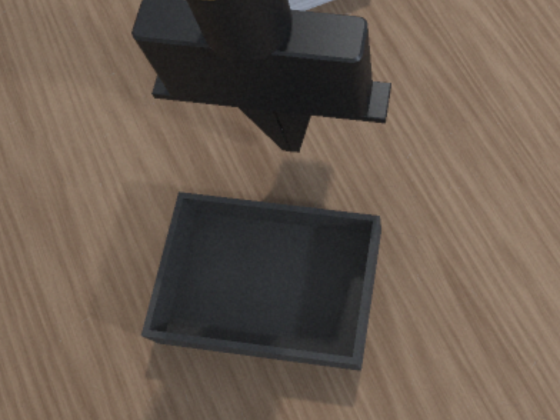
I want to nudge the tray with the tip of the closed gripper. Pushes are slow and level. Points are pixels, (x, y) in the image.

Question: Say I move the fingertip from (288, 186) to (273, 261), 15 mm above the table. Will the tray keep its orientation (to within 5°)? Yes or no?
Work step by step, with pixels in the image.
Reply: In the image, it goes mostly down.
The center of mass is at (270, 282).
The push's line passes through the center of mass.
Pushing down, through the center of mass, slides it with almost no turn.
Answer: Yes
